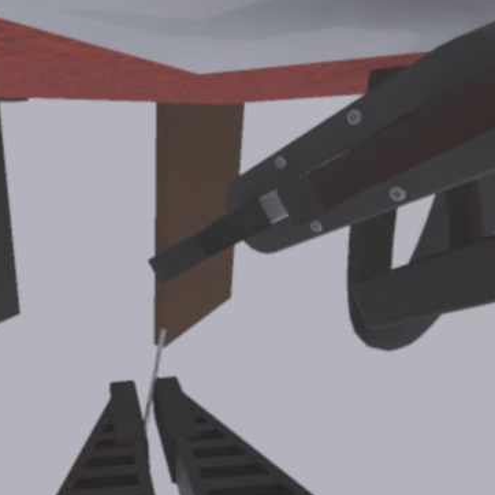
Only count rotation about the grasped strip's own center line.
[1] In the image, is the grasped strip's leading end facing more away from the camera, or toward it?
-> away
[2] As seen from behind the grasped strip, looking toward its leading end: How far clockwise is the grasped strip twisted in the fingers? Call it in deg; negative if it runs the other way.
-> 8
